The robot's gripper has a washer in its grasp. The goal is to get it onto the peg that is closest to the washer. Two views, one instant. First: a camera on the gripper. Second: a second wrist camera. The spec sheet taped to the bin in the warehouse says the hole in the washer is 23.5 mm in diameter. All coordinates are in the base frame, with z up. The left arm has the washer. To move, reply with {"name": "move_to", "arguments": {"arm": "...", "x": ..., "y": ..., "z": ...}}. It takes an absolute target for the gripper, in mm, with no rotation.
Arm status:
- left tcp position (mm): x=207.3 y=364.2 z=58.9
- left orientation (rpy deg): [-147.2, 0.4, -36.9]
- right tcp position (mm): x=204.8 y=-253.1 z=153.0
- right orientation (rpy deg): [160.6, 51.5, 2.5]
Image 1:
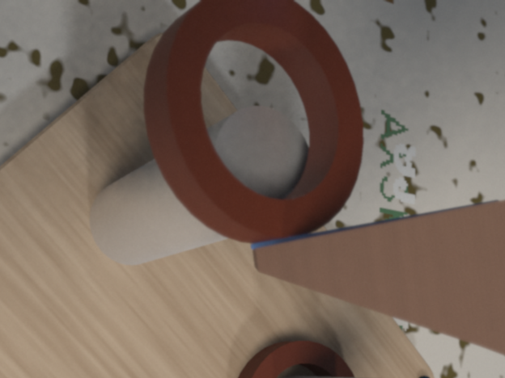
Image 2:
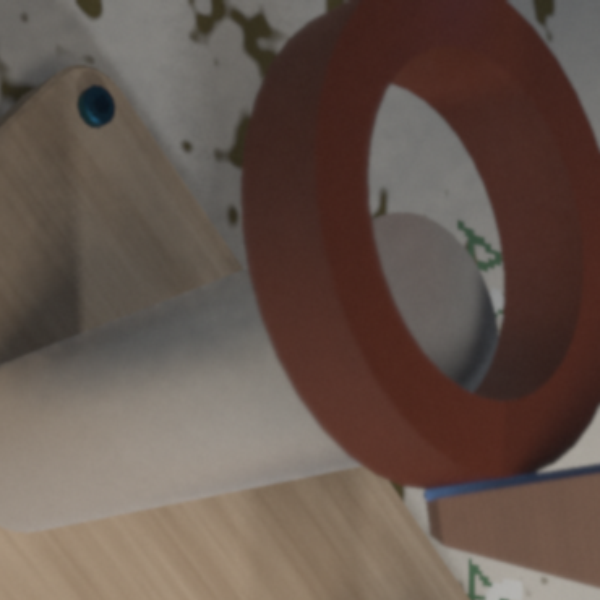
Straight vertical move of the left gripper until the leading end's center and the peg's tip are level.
{"name": "move_to", "arguments": {"arm": "left", "x": 207.3, "y": 364.2, "z": 55.4}}

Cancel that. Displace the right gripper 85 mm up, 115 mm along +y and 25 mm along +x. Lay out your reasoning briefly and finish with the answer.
Now at x=204.8 y=-253.1 z=153.0
Move by x=25.0 y=115.0 z=85.0
x: 204.8 + 25.0 = 229.8
y: -253.1 + 115.0 = -138.1
z: 153.0 + 85.0 = 238.0
Answer: {"name": "move_to", "arguments": {"arm": "right", "x": 229.8, "y": -138.1, "z": 238.0}}
